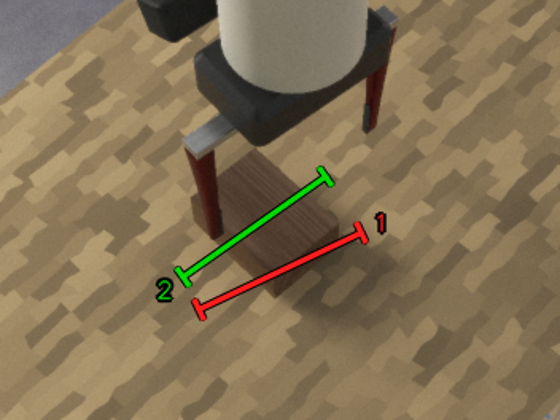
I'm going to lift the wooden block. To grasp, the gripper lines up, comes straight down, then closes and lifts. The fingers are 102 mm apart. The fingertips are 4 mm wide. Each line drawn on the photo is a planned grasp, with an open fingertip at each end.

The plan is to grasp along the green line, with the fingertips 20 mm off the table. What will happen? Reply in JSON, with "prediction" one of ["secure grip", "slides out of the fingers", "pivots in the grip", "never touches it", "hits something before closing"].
{"prediction": "secure grip"}
